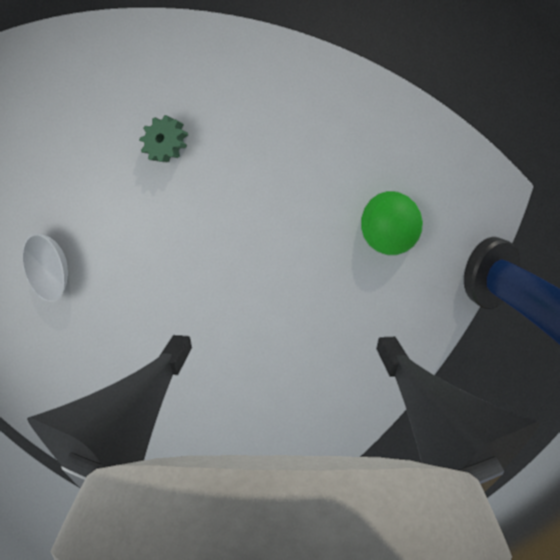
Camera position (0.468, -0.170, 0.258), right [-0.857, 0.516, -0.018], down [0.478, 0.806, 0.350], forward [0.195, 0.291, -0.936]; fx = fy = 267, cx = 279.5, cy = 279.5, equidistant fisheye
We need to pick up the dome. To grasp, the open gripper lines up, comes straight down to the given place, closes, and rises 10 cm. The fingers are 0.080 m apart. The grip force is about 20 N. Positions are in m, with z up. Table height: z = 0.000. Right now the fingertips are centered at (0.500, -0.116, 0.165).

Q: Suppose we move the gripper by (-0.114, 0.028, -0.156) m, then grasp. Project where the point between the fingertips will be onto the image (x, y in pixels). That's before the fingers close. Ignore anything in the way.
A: (398, 219)

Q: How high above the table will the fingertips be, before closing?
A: 0.009 m

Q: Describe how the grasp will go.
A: It's held firmly, and lifts cleanly.
